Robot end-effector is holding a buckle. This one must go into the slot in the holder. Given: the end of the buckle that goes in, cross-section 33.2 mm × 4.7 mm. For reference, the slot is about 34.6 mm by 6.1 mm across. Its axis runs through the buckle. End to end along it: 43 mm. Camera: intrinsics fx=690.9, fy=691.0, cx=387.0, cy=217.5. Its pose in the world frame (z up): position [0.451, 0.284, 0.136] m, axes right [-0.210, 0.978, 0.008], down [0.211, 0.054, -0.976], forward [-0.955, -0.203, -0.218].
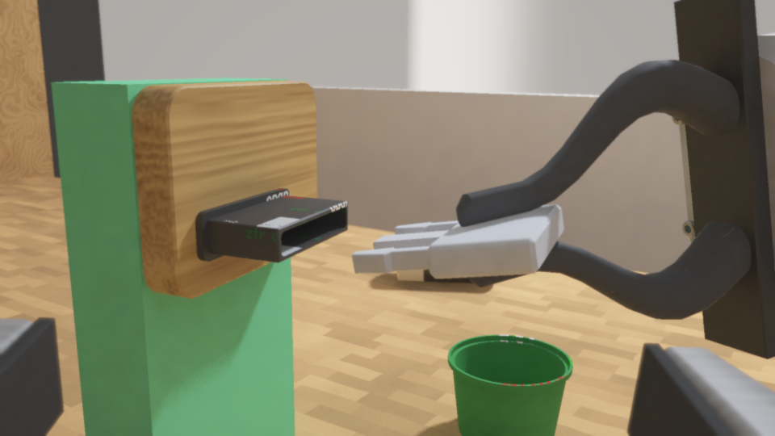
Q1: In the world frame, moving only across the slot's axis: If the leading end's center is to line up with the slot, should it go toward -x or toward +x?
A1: -x
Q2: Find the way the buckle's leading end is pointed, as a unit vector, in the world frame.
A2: [-0.18, -0.97, -0.18]
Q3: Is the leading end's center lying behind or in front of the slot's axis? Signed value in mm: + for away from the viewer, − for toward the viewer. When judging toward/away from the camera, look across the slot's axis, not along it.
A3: -0.7
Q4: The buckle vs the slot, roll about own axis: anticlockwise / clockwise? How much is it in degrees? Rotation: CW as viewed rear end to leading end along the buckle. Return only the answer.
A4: 1° anticlockwise
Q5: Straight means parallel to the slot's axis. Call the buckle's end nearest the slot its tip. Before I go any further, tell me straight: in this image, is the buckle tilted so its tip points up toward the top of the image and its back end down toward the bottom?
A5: No
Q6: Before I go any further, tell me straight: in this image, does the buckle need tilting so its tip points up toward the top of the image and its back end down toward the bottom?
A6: Yes
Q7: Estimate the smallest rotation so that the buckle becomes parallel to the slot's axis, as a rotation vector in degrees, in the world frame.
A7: [-10, 2, -1]
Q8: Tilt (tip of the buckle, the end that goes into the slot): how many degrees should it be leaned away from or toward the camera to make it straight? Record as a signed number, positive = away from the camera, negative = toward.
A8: -2°
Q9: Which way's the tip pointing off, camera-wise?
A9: Away from the camera.
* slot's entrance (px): (316, 229)
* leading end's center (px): (378, 248)
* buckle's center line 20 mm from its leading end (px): (454, 242)
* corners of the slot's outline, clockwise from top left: (280, 232), (346, 206), (346, 227), (281, 257)
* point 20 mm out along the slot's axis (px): (387, 237)
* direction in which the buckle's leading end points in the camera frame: [-0.91, 0.08, 0.40]
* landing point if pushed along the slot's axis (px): (314, 240)
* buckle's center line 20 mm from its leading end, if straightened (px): (455, 257)
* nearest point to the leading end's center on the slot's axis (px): (381, 236)
